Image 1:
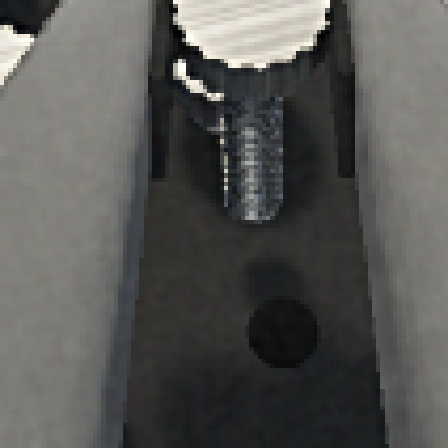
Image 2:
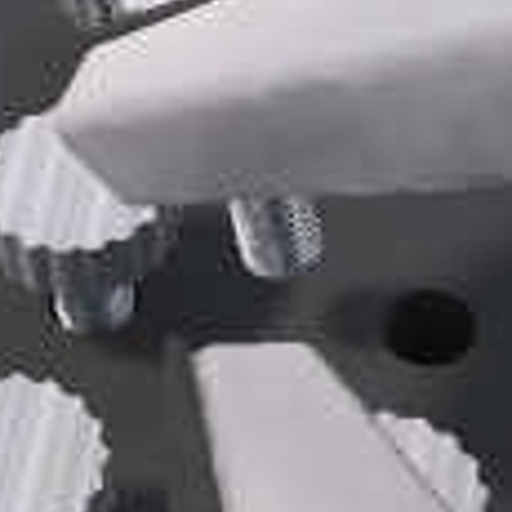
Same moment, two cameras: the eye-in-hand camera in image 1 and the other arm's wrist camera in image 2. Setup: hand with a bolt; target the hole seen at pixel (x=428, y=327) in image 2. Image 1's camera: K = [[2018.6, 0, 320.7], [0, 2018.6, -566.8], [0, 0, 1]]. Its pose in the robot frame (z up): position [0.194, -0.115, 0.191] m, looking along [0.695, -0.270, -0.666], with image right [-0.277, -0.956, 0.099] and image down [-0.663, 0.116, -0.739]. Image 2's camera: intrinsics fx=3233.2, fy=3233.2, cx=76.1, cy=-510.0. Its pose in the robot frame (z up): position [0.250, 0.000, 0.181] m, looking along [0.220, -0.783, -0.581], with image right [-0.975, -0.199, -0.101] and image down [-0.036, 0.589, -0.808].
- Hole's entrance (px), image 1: (283, 332)
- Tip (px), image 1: (252, 197)
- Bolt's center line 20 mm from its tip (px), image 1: (252, 79)
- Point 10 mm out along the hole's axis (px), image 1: (292, 286)
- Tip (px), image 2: (282, 248)
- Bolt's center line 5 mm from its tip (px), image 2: (271, 204)
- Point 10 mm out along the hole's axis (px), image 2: (423, 236)
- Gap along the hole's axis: 8.7 mm
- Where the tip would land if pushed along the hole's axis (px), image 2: (290, 327)
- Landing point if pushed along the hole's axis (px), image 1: (246, 239)
